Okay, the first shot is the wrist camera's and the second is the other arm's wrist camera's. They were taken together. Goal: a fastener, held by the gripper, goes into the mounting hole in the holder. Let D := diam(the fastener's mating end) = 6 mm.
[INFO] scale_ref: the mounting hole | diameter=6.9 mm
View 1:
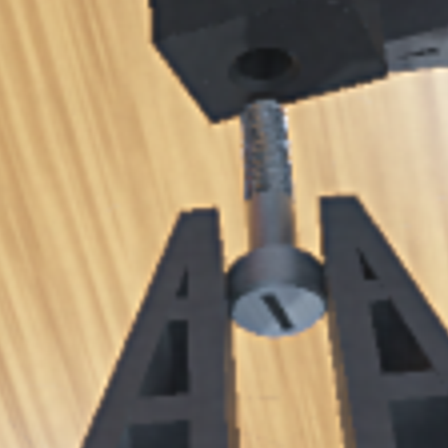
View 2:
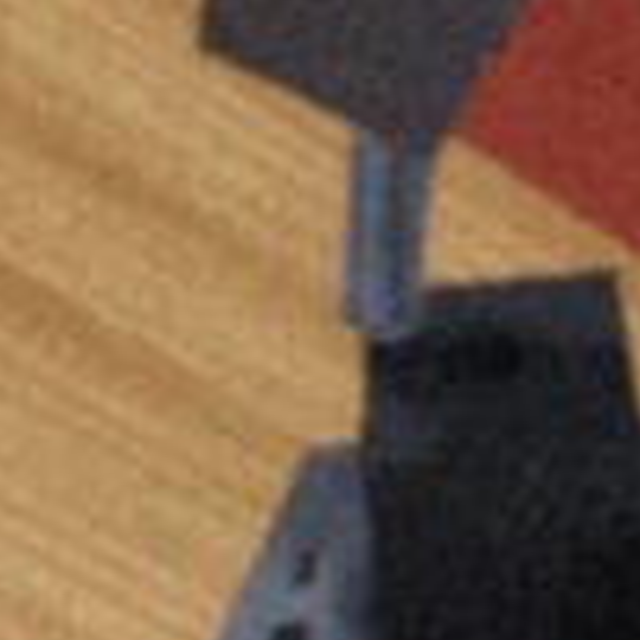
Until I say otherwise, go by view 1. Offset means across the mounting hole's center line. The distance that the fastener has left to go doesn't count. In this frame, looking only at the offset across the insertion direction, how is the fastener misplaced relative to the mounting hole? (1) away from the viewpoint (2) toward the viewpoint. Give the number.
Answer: 1

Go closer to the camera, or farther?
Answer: Closer.

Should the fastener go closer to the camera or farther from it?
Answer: Closer

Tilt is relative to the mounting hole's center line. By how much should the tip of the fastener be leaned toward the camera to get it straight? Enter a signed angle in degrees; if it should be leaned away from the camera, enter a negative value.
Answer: 10°

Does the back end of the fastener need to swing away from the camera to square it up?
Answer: Yes

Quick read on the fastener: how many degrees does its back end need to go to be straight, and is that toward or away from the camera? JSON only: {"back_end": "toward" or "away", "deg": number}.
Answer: {"back_end": "away", "deg": 10}
